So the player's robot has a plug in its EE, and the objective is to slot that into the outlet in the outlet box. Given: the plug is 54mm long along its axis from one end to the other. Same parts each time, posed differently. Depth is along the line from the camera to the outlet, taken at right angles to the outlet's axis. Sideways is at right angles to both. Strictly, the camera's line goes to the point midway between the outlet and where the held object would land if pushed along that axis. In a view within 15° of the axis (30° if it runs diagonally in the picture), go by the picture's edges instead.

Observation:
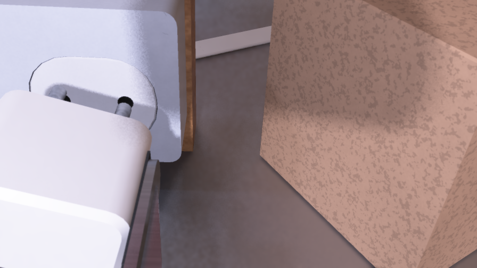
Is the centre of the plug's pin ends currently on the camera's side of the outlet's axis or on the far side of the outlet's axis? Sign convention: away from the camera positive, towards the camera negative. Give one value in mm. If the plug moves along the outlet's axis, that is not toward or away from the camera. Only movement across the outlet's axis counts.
-3.4
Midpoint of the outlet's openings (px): (94, 101)
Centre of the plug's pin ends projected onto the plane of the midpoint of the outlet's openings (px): (95, 92)

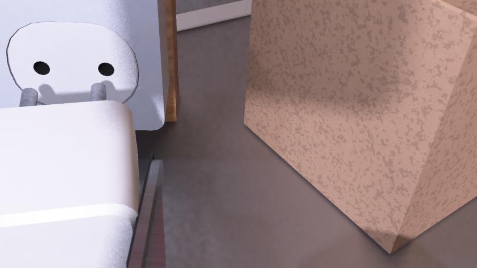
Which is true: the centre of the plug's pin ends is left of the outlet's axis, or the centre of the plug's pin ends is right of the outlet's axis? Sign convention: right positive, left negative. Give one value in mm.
-0.2
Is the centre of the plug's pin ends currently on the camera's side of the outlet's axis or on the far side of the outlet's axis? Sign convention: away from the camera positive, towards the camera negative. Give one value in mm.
2.0
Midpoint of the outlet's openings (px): (74, 68)
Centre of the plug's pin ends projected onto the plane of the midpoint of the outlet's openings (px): (71, 73)

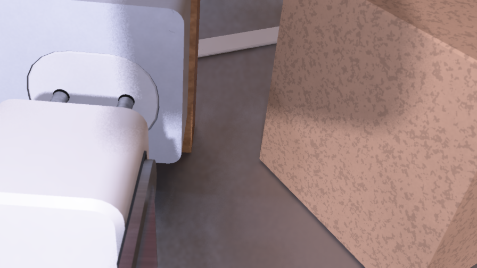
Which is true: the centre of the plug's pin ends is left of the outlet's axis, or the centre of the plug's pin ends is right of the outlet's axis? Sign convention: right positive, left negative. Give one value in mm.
0.1
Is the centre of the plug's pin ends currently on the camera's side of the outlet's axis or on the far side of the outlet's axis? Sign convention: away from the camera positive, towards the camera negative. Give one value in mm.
0.1
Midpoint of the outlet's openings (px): (93, 98)
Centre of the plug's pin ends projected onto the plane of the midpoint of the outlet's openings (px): (94, 99)

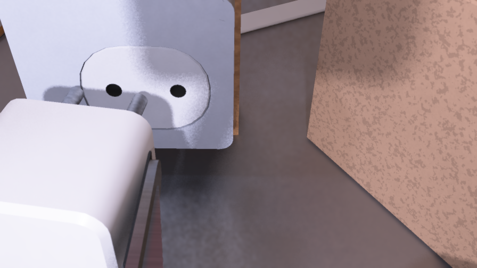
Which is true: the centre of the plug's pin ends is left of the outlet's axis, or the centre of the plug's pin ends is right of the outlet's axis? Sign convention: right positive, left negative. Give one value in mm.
-9.8
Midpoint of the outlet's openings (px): (145, 90)
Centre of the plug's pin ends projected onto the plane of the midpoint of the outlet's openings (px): (111, 88)

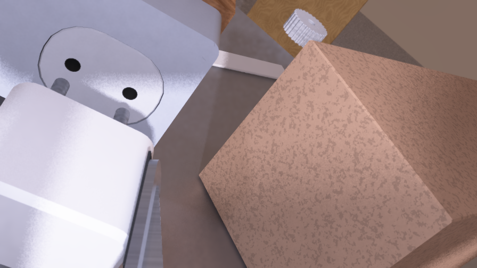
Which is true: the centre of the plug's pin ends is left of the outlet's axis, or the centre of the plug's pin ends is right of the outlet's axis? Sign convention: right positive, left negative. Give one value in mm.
-0.1
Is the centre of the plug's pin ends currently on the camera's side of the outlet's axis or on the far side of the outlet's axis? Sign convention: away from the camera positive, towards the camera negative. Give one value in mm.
0.1
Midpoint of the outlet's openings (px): (101, 79)
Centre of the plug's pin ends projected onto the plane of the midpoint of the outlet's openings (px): (101, 79)

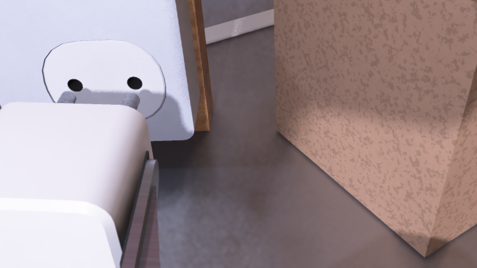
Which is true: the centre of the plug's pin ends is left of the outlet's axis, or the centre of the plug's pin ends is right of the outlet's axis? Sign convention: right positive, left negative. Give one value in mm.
0.5
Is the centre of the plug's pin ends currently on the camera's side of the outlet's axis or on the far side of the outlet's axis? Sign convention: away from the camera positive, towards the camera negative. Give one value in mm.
-3.2
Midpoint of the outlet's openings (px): (104, 84)
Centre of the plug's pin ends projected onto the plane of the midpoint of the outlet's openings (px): (109, 77)

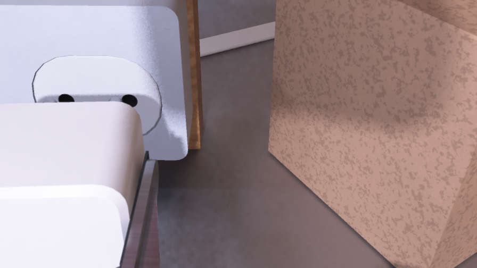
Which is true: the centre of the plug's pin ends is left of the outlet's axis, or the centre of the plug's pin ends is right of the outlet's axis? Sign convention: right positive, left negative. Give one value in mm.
-3.5
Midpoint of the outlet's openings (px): (97, 100)
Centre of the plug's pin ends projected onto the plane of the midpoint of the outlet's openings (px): (85, 98)
